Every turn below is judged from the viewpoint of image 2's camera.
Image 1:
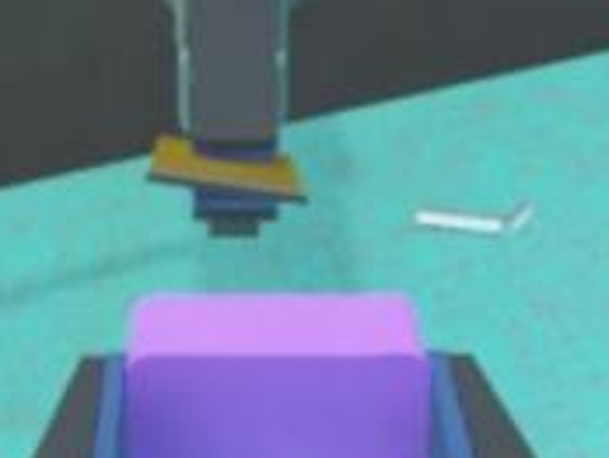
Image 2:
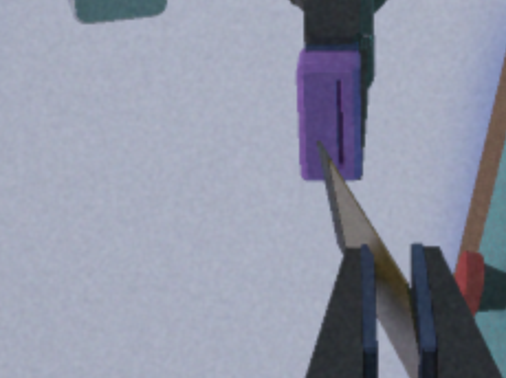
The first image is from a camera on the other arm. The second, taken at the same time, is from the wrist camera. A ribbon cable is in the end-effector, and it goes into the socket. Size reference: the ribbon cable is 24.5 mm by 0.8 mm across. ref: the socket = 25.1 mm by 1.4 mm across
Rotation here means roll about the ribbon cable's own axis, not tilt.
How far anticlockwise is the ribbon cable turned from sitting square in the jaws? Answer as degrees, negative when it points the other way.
9
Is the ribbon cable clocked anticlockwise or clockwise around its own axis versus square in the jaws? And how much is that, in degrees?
anticlockwise, 9 degrees
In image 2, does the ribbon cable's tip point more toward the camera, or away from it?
away
